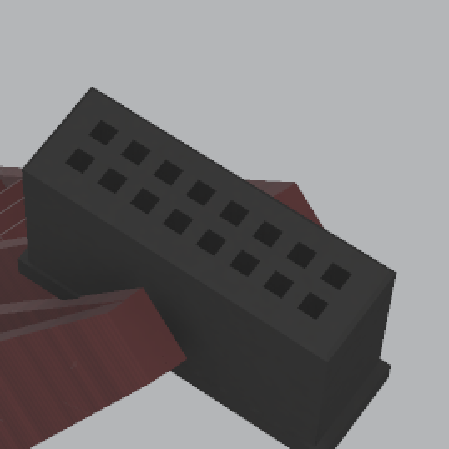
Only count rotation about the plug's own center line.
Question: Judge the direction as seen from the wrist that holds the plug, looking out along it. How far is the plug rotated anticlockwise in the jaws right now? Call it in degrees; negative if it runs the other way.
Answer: -13
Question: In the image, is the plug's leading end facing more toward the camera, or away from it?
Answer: Toward
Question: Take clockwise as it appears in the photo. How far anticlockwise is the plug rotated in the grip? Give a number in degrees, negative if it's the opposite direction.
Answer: +13
